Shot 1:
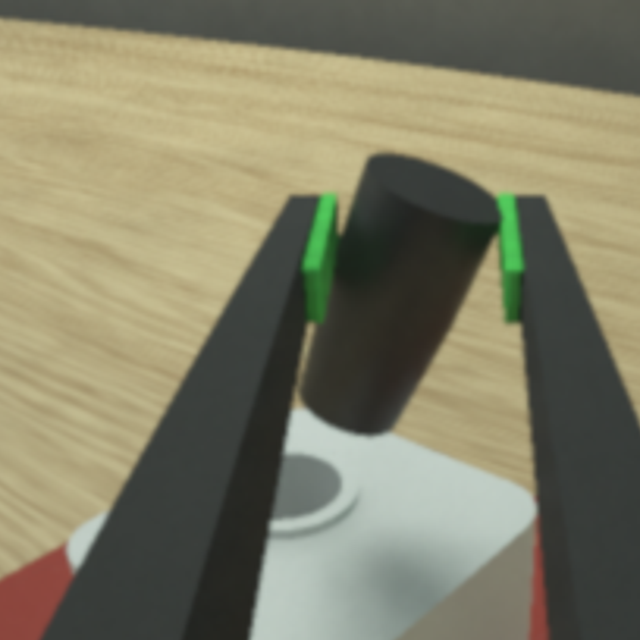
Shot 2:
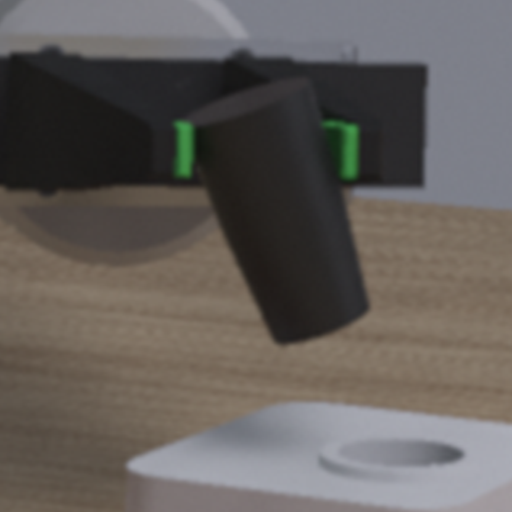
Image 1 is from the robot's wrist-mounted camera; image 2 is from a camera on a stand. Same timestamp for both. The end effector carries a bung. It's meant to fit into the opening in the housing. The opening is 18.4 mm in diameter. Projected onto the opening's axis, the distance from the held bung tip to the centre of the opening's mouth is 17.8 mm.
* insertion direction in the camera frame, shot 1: [0.00, 0.94, 0.35]
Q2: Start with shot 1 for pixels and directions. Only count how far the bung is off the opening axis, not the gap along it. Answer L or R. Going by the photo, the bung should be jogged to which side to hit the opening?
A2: L
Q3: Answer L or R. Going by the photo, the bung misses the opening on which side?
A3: R
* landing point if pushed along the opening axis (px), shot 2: (316, 446)
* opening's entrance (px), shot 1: (282, 484)
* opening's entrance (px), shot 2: (401, 452)
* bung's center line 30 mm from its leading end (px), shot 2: (254, 131)
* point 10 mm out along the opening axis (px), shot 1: (277, 429)
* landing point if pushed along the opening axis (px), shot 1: (353, 507)
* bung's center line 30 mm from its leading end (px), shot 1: (423, 217)
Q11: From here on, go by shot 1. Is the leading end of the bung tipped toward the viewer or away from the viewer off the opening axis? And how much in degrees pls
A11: away, 4 degrees
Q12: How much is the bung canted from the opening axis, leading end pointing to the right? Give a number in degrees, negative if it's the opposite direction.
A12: -21
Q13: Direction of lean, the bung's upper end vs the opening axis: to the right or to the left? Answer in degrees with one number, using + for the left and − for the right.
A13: -21
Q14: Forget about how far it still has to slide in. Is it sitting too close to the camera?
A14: Yes
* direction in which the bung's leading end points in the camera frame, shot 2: [0.30, 0.94, 0.15]
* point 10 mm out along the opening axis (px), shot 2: (404, 384)
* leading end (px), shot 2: (322, 324)
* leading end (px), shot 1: (347, 404)
